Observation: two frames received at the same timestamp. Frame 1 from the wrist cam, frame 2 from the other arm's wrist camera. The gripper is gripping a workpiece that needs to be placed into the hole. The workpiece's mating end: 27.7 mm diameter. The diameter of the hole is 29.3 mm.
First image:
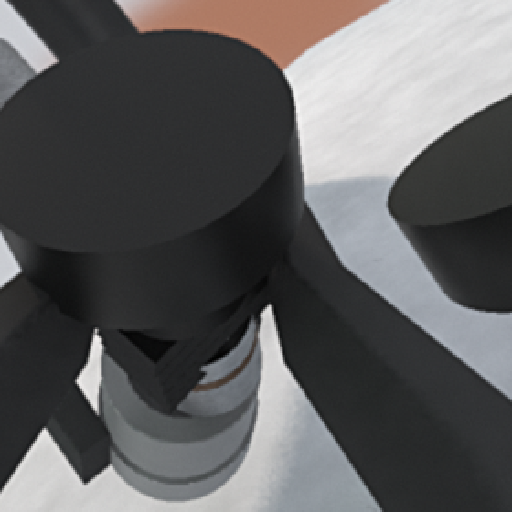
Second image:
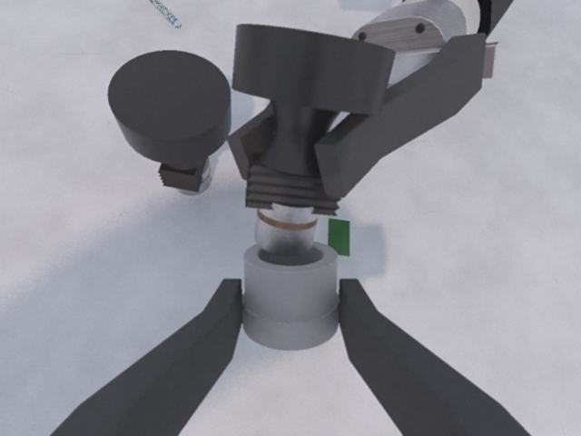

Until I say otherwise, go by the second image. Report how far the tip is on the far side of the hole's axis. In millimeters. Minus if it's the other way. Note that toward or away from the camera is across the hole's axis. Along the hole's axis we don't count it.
6.9
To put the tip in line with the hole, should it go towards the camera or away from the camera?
Towards
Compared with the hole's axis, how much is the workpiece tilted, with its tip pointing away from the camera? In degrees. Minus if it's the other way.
10
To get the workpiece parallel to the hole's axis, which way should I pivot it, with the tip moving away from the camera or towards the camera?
Towards
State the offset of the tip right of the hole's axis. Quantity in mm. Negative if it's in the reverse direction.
-3.6
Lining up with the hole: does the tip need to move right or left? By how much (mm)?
Right, 3.6 mm
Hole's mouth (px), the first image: (181, 357)
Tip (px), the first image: (209, 364)
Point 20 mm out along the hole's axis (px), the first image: (185, 317)
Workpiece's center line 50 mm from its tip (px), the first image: (171, 241)
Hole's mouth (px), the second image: (290, 252)
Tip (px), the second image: (283, 241)
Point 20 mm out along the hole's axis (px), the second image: (290, 209)
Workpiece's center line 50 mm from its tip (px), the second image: (300, 135)
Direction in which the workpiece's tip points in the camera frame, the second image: [-0.15, 0.90, 0.41]
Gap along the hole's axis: 3.1 mm
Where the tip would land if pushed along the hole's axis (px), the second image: (283, 247)
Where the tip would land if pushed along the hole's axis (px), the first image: (209, 370)
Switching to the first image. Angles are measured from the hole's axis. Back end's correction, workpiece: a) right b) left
a
